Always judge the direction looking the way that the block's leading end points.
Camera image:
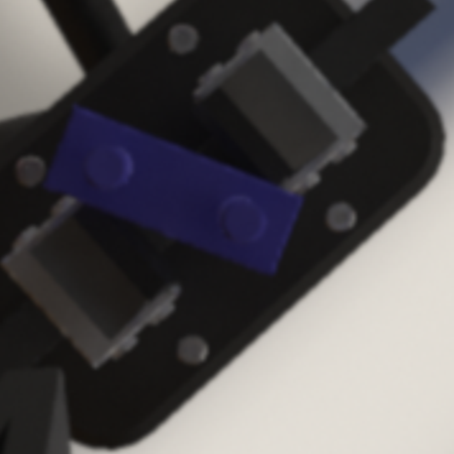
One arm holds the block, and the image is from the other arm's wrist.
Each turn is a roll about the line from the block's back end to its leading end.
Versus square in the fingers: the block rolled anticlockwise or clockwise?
Clockwise
